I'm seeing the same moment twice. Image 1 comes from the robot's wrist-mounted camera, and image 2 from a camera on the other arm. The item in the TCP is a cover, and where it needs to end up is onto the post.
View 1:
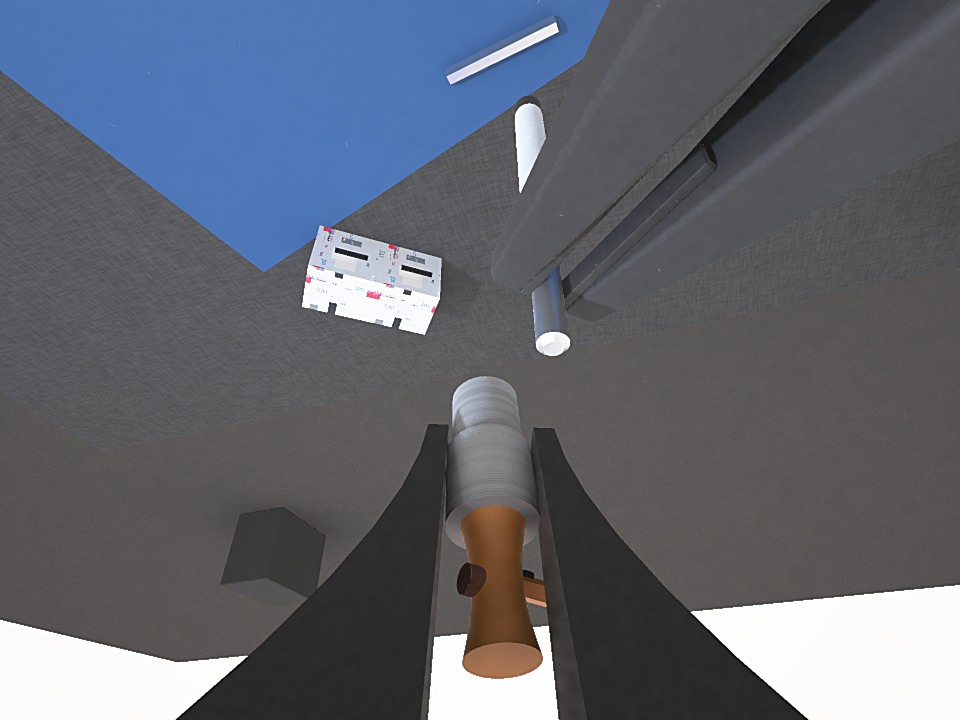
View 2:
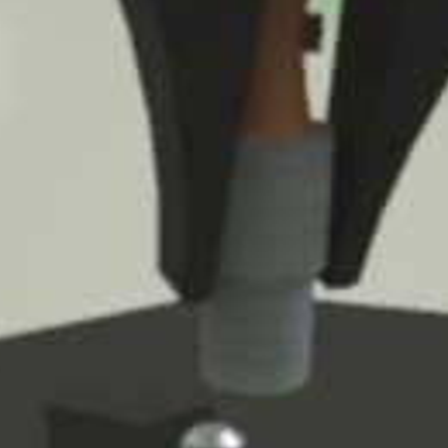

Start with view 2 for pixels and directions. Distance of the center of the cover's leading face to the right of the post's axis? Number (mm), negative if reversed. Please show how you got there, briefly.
Leading end at [253, 373], post at [213, 428]
Gap along the axis ≈ 1.3 mm
Pushed straight on, it lands at [253, 385]
Its miss has a component of 40.8 px right
Scale that way ≈ 9.72 px/mm
Offset = 40.8 / 9.72 = 4.2 mm
=> 4.2

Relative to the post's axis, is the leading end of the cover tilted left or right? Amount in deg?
Left, 3°

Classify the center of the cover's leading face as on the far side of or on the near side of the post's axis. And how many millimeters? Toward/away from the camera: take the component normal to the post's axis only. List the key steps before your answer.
View 2: leading end at [253, 373], post at [213, 428]
View 1: leading end at [484, 400], post at [553, 348]
Let g be the gap along the axis, d the offset away from view 2's camera, and s the offset to the right in view 2
s ≈ 4.2 mm
In view 2 it looks 6.0 mm out along the axis: 0.96 g + 0.28 d - 0.01 s = 6.0
In view 1 it looks -13.7 mm across the axis (right is positive): -0.62 d - 0.79 s = -13.7
Solving: g = 1.4 mm, d = 16.7 mm
=> Far side, 16.7 mm

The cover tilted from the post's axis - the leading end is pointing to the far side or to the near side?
Far side
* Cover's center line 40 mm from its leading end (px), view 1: [499, 611]
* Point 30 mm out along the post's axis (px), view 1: [571, 516]
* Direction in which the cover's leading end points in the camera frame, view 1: [-0.04, -0.61, 0.79]
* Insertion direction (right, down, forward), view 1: [0.01, -0.75, 0.66]
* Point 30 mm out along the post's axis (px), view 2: [208, 107]
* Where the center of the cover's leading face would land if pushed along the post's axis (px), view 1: [484, 394]
